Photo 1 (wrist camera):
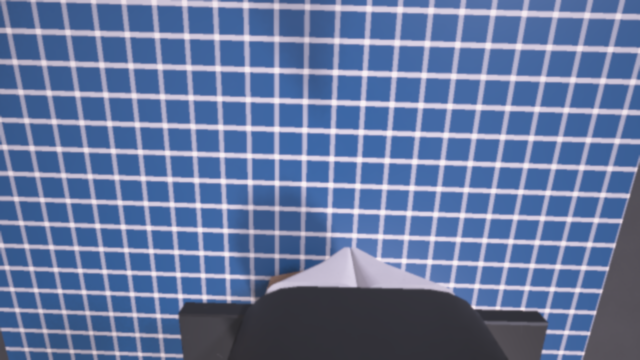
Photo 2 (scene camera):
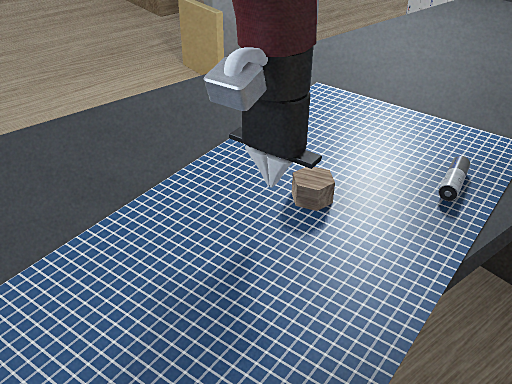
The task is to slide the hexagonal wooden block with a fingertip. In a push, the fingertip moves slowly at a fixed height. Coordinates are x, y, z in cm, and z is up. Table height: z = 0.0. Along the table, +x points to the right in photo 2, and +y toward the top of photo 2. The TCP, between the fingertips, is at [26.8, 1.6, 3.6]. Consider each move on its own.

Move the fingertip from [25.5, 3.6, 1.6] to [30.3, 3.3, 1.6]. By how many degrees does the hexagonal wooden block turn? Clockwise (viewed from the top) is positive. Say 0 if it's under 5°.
-22

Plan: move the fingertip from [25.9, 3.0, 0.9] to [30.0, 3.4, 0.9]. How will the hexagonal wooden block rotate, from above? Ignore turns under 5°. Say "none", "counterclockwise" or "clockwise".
counterclockwise

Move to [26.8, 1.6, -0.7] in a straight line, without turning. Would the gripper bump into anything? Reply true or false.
true
